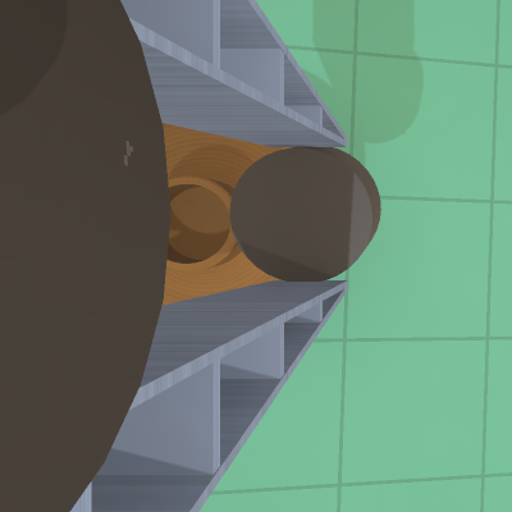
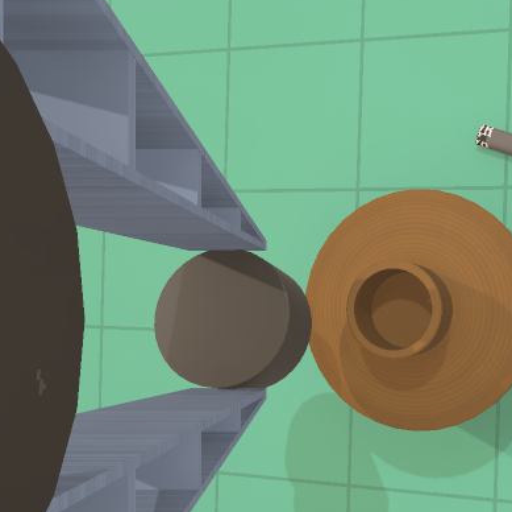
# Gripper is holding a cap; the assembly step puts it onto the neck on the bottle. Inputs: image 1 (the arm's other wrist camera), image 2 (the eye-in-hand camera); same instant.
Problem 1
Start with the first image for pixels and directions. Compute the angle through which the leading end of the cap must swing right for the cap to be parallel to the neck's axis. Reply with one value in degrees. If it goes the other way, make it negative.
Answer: -6
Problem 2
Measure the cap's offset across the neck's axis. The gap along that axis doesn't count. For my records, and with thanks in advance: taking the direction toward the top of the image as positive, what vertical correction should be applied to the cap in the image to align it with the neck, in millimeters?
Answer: -4.4 mm
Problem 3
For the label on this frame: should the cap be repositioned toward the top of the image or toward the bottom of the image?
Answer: Bottom
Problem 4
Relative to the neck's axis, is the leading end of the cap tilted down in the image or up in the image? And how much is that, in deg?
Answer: up, 10°
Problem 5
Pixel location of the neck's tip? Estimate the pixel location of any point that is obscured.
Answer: [187, 223]
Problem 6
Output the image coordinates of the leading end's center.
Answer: [317, 206]
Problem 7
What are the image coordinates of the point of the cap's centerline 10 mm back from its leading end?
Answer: [307, 213]
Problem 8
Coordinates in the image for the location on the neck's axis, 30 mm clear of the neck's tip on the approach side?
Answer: [136, 225]
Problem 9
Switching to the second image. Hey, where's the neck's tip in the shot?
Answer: [392, 309]
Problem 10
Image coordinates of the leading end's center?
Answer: [250, 326]
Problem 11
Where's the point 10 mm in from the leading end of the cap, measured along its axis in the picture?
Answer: [231, 320]
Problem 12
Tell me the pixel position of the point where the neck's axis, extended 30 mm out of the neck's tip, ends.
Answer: [347, 307]
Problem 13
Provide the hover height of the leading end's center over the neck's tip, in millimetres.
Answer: 10.3 mm
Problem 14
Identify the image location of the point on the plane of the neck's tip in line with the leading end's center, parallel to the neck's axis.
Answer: [271, 326]
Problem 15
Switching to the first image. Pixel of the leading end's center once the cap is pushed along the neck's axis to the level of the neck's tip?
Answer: [322, 207]
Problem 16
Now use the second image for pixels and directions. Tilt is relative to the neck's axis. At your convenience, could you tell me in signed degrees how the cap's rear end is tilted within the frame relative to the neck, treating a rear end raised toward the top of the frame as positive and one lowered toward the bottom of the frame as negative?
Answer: +10°
